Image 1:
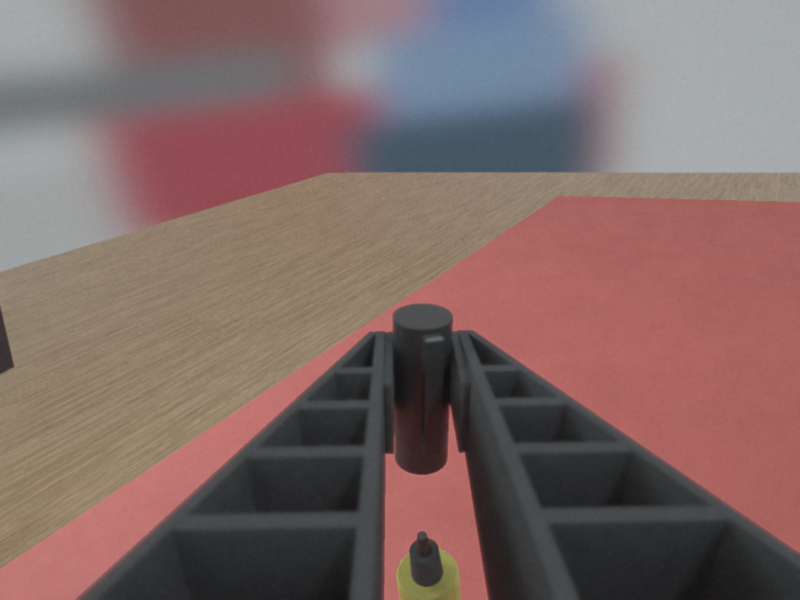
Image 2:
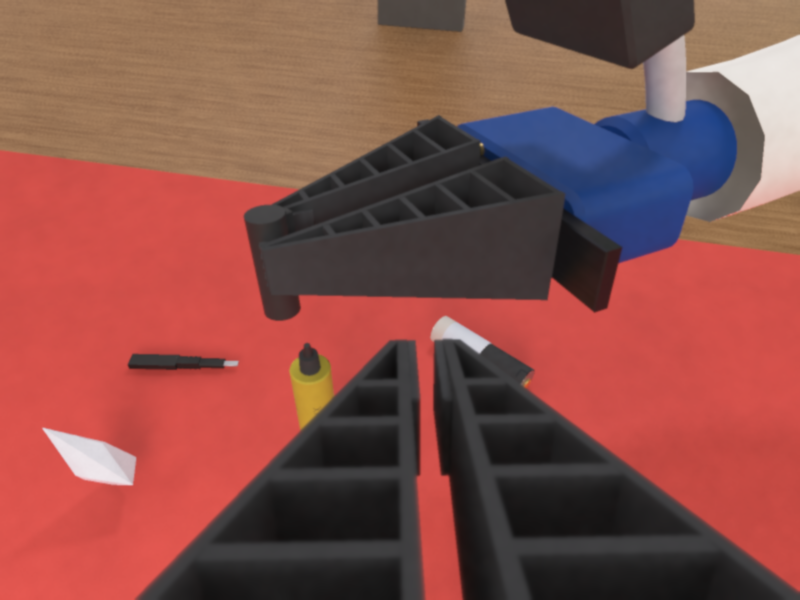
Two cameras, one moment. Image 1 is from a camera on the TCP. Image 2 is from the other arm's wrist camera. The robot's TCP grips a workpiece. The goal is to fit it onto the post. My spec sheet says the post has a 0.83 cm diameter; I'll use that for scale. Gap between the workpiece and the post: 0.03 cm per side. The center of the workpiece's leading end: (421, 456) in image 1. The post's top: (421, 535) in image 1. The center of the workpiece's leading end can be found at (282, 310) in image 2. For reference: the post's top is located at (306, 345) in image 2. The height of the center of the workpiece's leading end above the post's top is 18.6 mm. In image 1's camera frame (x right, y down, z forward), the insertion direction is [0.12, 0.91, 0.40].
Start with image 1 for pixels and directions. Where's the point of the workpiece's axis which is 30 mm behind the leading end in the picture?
(422, 348)
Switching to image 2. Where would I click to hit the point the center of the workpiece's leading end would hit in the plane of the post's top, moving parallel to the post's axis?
(289, 346)
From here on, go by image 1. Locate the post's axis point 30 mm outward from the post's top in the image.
(408, 436)
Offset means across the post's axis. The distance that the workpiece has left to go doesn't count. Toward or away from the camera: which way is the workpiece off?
Away from the camera
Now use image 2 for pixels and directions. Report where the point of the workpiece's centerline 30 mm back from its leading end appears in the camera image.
(268, 235)
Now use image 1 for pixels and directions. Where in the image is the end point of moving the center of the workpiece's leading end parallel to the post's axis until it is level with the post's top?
(428, 514)
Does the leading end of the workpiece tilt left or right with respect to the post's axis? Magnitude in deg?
Left, 6°
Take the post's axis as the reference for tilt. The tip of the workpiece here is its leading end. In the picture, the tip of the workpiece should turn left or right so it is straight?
right
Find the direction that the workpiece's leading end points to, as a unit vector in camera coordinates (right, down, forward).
[0.01, 0.92, 0.40]
